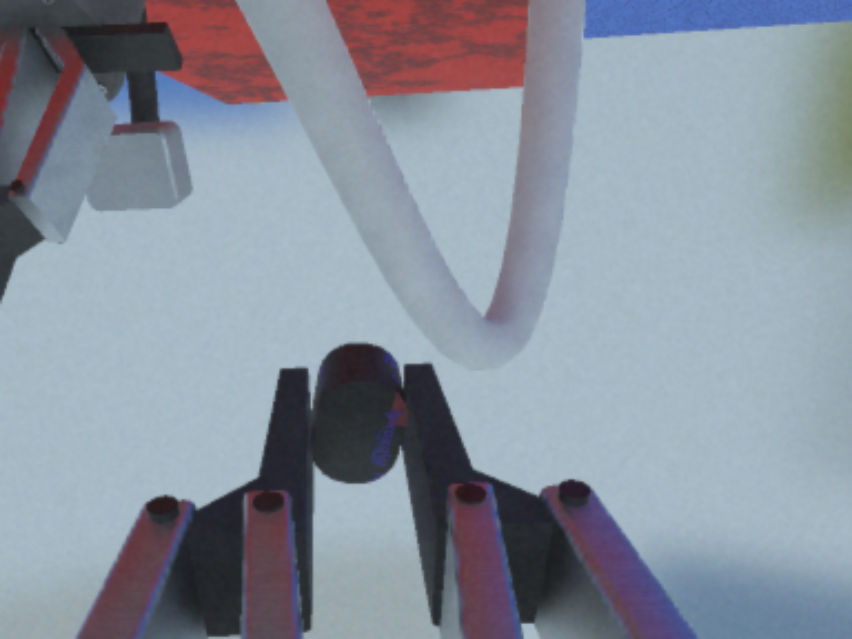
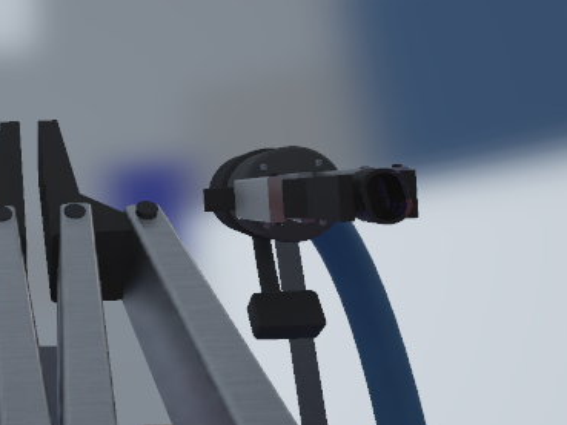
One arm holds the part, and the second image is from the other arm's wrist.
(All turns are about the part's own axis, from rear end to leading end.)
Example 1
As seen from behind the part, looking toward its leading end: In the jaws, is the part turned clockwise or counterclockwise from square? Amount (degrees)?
12.0° clockwise
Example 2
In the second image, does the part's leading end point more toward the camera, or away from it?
Toward
